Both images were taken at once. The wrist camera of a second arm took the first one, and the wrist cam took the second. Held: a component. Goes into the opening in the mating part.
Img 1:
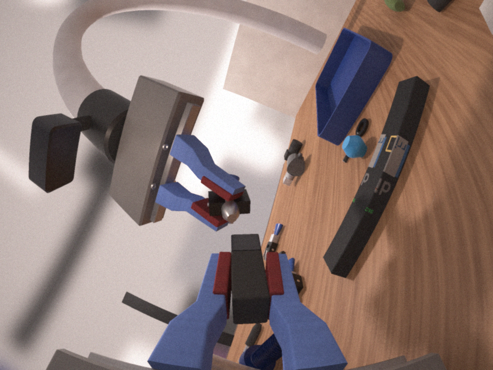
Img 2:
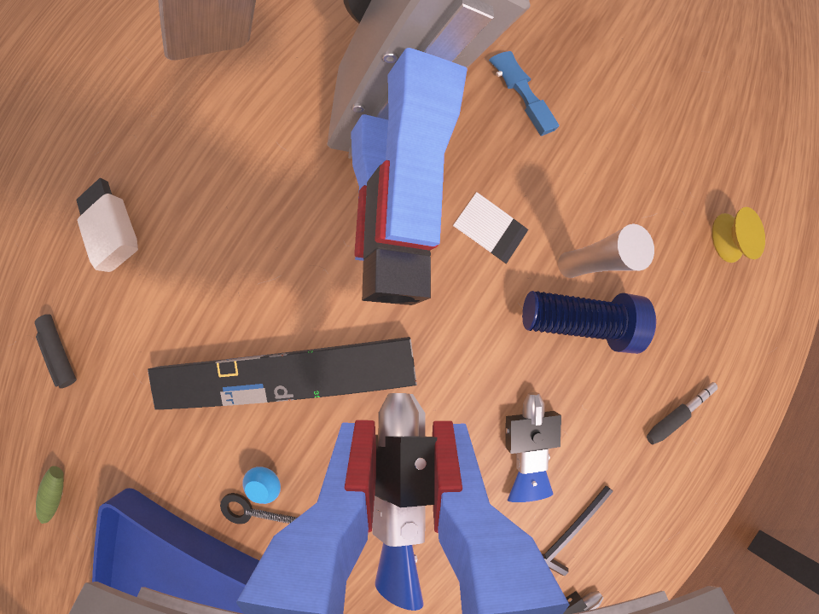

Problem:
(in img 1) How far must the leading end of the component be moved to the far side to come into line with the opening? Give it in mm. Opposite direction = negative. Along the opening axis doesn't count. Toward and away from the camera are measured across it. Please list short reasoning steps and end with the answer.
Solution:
Img 1: tip at (232, 218), opening at (245, 247)
Img 2: tip at (398, 393), opening at (395, 299)
Let g be the gap along the axis, d the offset away from img 1's camera, and s the offset to the right in img 1
s ≈ -6.5 mm
In img 1 it looks 19.1 mm out along the axis: 0.62 g - 0.79 d - 0.03 s = 19.1
In img 2 it looks 26.9 mm out along the axis: 0.98 g + 0.08 d + 0.18 s = 26.9
Solving: g = 28.8 mm, d = -1.4 mm
Answer: +1.4

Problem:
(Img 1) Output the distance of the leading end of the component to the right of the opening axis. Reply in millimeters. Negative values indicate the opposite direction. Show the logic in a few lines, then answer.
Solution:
Tip at (232, 218), opening at (245, 247)
Gap along the axis ≈ 28.7 mm
Pushed straight in, it lands at (232, 246)
Its miss has a component of 12.5 px left
Scale that way ≈ 1.91 px/mm
Offset = 12.5 / 1.91 = 6.5 mm
Answer: -6.5

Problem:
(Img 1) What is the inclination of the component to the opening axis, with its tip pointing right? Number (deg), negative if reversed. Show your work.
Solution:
Tip at (232, 218)
10 mm back along its center line: (230, 210)
If it were straight, that would be at (231, 210)
The difference has a component of 1.6 px left
At about 1.51 px/mm, that's 1.6 / 1.51 = 1.1 mm
Its back end leans asin(1.1 / 10) = 6° that way, so its tip points right
Answer: +6

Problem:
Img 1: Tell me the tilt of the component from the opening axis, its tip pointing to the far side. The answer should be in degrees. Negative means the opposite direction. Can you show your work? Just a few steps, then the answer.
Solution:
Tip at (232, 218)
10 mm back along its center line: (230, 210)
If it were straight, that would be at (231, 210)
The difference has a component of 0.6 px to the near side
At about 1.32 px/mm, that's 0.6 / 1.32 = 0.5 mm
Its back end leans asin(0.5 / 10) = 3° that way, so its tip points to the far side
Answer: +3

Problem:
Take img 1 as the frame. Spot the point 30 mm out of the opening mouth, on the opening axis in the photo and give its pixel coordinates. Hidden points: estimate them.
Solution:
(242, 218)

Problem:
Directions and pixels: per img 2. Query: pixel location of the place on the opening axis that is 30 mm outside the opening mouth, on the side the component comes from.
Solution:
(394, 397)

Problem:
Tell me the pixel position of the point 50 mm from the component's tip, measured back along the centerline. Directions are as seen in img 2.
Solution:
(397, 562)

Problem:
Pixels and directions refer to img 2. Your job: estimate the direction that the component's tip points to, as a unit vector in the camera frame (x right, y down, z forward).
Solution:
[0.01, -0.96, 0.29]

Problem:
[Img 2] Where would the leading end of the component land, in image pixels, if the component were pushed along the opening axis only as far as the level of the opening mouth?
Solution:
(400, 294)
